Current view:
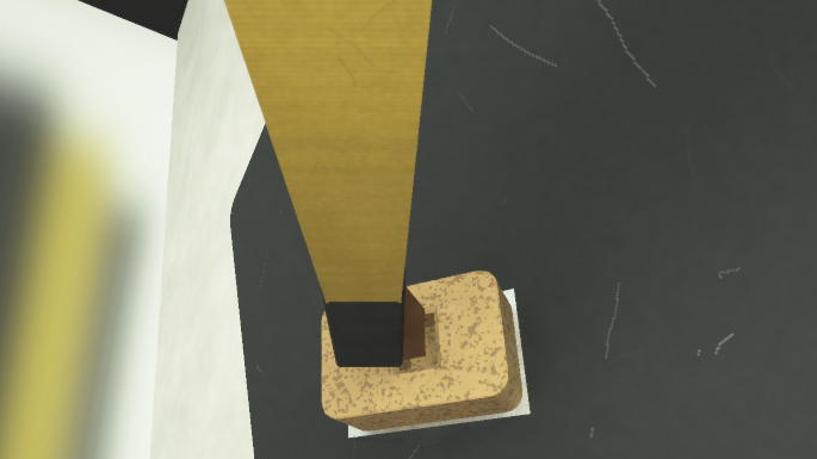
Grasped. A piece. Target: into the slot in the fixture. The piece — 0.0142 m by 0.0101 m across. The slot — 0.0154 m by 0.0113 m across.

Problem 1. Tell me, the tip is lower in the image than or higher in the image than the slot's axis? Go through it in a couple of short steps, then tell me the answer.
Tip at (408, 336), slot at (414, 339)
Gap along the axis ≈ 6.8 mm
Pushed straight in, it lands at (417, 344)
Its miss has a component of 5.1 px down in the image
Scale that way ≈ 3.38 px/mm
Offset = 5.1 / 3.38 = 1.5 mm
Final answer: Lower
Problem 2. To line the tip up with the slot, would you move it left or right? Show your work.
Tip at (408, 336), slot at (414, 339)
Gap along the axis ≈ 6.8 mm
Pushed straight in, it lands at (417, 344)
Its miss has a component of 2.5 px right
Scale that way ≈ 3.4 px/mm
Offset = 2.5 / 3.4 = 0.7 mm
Final answer: Left
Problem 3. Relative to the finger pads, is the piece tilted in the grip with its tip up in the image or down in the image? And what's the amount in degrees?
Can't tell exactly from this view: probably between 26° up and 5° down. I'd look again from closer, or from another side.
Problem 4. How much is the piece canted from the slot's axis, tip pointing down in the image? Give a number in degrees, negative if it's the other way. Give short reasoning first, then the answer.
Tip at (408, 336)
10 mm back along its center line: (392, 320)
If it were straight, that would be at (394, 324)
The difference has a component of 4.1 px up in the image
At about 3.67 px/mm, that's 4.1 / 3.67 = 1.1 mm
Its back end leans asin(1.1 / 10) = 6° that way, so its tip points down in the image
Final answer: 6
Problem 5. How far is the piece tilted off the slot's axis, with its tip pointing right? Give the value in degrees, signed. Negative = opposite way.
3
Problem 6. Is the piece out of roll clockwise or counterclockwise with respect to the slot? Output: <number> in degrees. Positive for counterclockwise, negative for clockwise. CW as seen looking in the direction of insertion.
0
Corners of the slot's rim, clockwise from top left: (394, 318), (432, 310), (436, 362), (397, 369)
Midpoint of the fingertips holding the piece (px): (370, 306)
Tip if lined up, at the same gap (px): (406, 332)
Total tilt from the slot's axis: 7°
